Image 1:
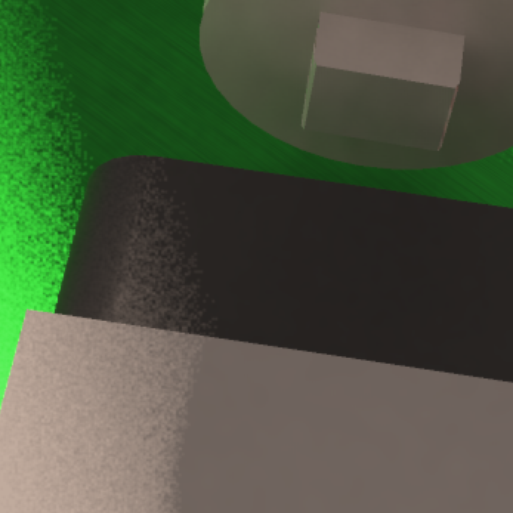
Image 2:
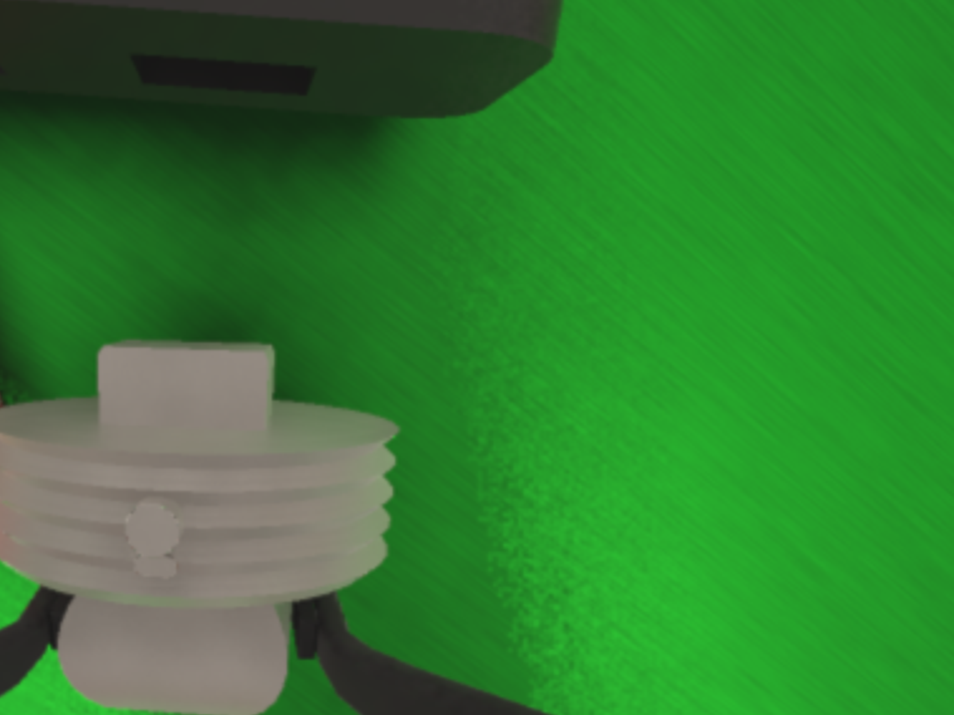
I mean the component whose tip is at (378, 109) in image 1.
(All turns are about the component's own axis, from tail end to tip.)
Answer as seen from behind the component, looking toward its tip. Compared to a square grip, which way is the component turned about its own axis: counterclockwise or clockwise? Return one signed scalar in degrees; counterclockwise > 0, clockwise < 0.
+5

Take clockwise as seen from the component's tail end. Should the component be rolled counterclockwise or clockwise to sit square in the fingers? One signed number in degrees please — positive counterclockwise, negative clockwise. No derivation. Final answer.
-5

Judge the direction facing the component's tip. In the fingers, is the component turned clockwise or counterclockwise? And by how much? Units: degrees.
Clockwise, 5 degrees

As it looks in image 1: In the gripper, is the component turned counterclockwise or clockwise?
Clockwise
